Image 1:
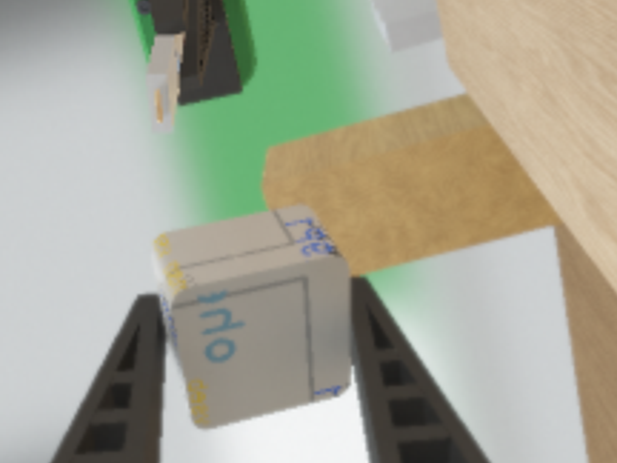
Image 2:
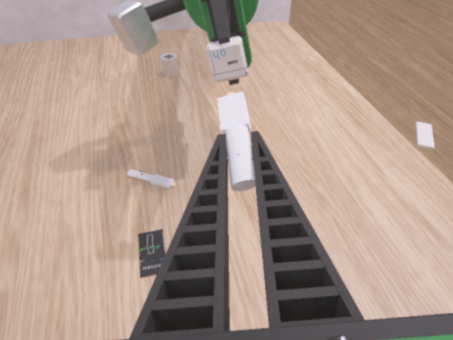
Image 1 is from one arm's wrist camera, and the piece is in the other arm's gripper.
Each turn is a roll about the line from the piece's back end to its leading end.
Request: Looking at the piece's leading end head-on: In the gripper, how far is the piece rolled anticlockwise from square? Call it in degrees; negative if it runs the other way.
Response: -9
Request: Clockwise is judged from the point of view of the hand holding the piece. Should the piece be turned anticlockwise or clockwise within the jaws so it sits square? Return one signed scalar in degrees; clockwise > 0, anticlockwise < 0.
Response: 9
